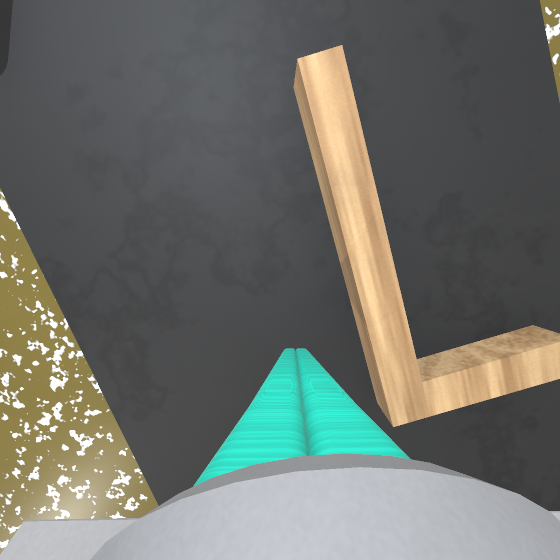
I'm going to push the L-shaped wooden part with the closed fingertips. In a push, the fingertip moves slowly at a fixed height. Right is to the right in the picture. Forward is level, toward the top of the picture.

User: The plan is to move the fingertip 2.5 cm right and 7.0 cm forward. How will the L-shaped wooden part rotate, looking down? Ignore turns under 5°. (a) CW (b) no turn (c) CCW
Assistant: a

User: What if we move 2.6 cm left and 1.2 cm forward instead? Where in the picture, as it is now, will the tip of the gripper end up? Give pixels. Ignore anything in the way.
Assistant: (232, 324)
